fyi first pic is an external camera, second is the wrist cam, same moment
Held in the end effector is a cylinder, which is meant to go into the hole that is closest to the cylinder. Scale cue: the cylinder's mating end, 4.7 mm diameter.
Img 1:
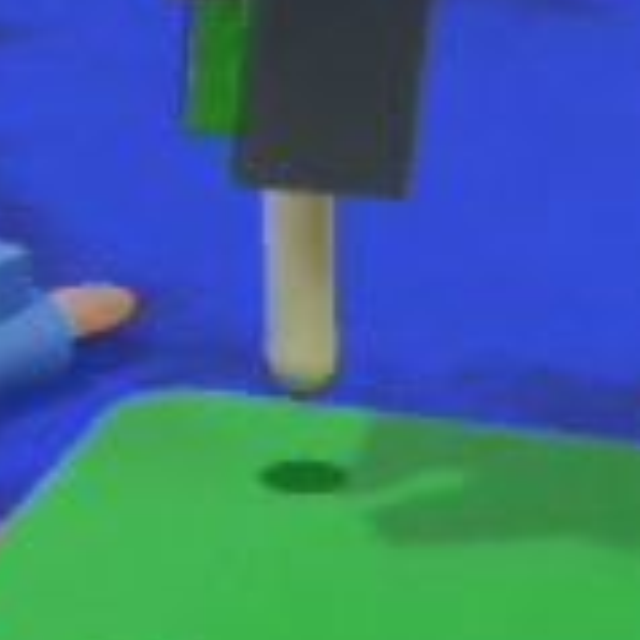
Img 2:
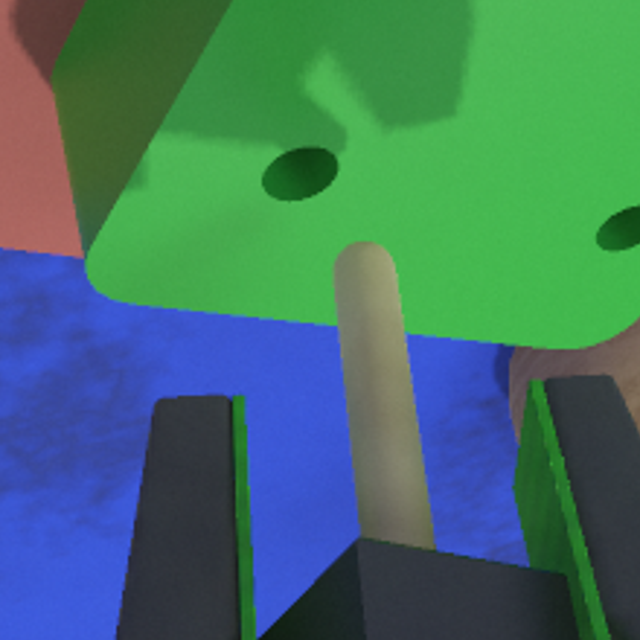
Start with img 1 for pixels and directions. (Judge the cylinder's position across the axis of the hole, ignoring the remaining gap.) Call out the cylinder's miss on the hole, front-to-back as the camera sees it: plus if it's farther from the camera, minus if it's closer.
-2.8 mm
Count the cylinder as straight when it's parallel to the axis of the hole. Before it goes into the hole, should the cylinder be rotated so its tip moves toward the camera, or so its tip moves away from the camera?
It should be rotated so its tip moves away from the camera.
